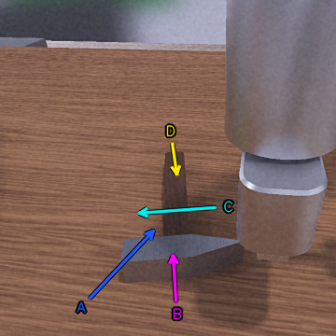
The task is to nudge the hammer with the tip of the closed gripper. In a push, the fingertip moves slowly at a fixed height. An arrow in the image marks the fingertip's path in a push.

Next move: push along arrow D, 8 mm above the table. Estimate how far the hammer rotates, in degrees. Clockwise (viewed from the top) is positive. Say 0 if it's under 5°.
0
